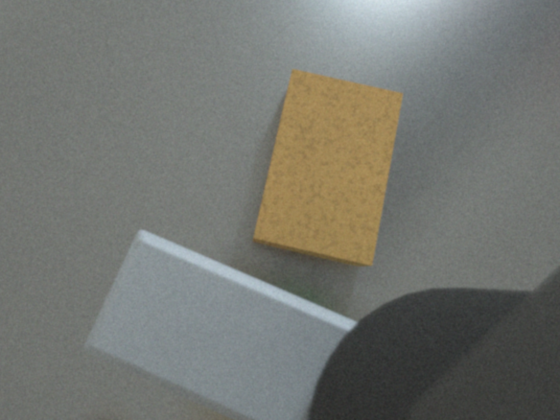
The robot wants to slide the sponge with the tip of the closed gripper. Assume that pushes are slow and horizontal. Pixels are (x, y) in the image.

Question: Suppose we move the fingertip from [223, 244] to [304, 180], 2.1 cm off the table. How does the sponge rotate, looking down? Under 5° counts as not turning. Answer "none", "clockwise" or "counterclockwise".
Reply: counterclockwise
